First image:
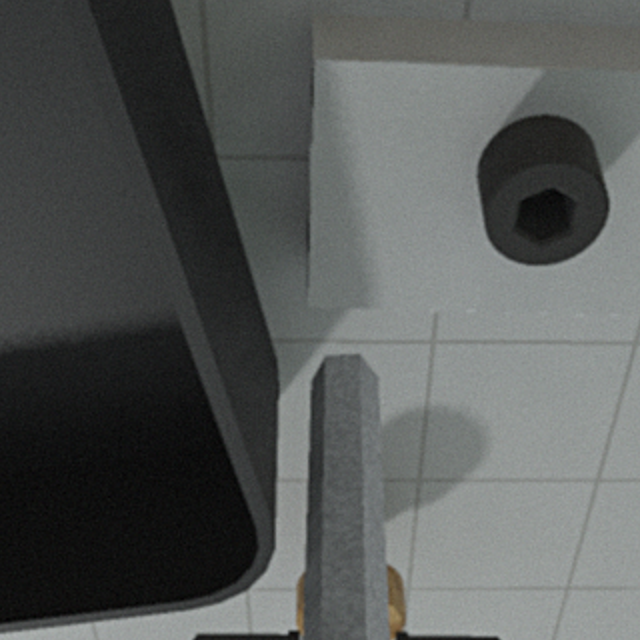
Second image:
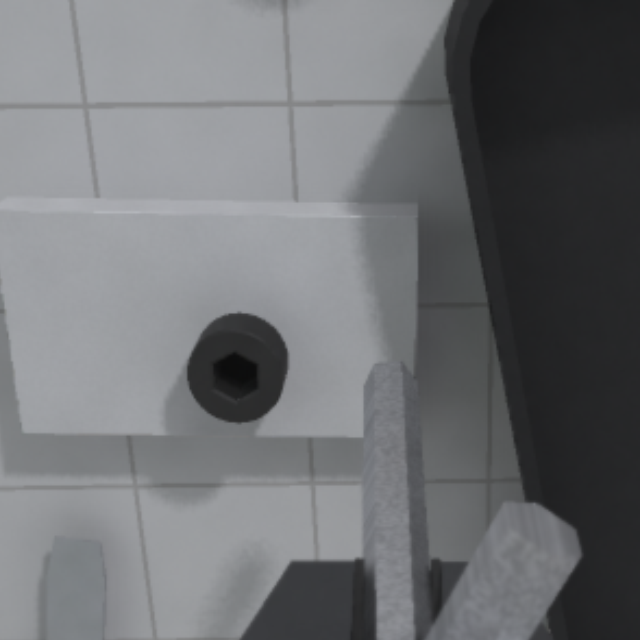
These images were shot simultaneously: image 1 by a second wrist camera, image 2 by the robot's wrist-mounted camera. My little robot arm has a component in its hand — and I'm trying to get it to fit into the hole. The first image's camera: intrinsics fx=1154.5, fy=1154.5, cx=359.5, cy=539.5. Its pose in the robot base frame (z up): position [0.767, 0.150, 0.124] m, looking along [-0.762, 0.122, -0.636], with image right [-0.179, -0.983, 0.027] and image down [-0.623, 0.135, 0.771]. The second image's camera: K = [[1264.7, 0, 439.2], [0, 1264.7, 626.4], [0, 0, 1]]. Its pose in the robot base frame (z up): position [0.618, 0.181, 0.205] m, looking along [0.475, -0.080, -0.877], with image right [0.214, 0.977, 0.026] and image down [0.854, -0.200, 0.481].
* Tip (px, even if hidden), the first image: [344, 376]
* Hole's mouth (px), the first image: [547, 216]
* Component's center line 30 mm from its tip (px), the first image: [345, 548]
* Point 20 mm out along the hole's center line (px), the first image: [569, 317]
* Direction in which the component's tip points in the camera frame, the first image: [-0.01, -0.67, 0.74]
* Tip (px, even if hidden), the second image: [390, 382]
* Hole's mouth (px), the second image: [235, 377]
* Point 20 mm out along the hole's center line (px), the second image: [220, 417]
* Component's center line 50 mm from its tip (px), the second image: [396, 570]
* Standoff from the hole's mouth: 23.4 mm
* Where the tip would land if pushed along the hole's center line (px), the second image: [391, 338]
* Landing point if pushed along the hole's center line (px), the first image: [341, 256]

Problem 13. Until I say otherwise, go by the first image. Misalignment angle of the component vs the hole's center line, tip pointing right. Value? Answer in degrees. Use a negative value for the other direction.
0

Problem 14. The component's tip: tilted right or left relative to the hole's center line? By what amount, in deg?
0°

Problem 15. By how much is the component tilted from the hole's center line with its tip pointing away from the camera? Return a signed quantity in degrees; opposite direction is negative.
8

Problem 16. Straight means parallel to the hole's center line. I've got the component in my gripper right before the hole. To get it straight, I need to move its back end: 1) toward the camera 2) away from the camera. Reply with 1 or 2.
2

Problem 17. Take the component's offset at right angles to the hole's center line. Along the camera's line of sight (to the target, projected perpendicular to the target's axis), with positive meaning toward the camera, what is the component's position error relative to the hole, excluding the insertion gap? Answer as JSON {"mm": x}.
{"mm": -1.4}

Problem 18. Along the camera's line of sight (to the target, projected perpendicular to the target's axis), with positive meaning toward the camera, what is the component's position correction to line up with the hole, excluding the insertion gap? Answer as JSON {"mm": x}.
{"mm": 1.4}

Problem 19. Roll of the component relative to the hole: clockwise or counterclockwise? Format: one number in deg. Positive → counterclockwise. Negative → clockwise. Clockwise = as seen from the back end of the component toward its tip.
-24

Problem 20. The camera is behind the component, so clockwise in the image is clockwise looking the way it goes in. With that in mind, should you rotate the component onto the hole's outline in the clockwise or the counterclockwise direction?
Rotate it in the counterclockwise direction.

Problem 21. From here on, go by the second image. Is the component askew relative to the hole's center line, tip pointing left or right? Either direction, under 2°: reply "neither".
Left

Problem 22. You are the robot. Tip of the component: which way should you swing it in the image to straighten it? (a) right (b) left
a
